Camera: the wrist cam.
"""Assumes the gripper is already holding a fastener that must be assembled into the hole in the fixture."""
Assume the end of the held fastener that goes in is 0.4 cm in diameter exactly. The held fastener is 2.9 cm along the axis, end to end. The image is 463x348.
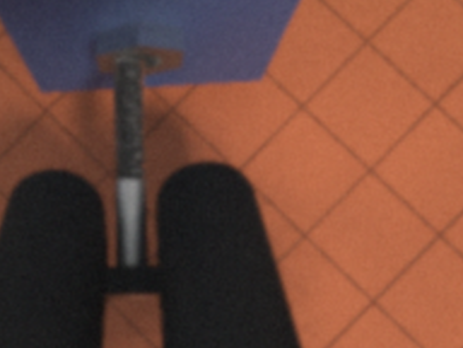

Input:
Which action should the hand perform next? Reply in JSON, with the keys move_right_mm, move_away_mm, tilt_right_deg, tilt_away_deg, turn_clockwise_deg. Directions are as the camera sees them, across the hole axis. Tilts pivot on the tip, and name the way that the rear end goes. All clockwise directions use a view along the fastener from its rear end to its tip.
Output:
{"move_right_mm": 1.5, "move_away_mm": 0.3, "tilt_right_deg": 1, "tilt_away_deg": 0, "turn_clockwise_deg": 0}

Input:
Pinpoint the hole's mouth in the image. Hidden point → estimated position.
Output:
(140, 62)

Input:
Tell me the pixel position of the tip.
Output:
(128, 63)

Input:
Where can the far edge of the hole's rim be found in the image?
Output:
(140, 68)

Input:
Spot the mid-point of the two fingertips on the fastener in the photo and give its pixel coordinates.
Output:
(131, 228)

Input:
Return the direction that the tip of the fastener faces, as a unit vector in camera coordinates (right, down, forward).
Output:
[-0.02, -1.00, 0.07]

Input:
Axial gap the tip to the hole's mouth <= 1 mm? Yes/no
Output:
Yes

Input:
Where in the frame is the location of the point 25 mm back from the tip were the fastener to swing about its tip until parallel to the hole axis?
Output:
(135, 266)

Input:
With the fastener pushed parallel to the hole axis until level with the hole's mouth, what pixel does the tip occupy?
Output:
(128, 61)
